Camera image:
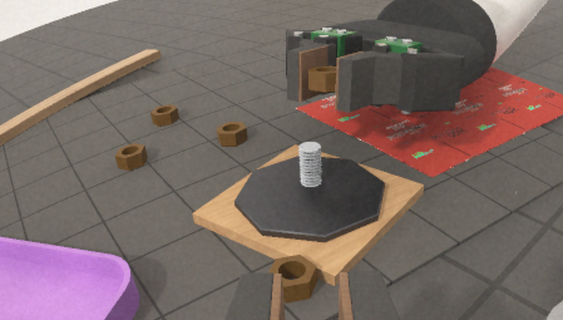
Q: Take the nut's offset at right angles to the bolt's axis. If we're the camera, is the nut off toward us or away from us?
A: away from us
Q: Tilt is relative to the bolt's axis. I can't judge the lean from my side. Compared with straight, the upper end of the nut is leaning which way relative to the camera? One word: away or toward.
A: away
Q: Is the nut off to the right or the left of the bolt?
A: It's off to the right.
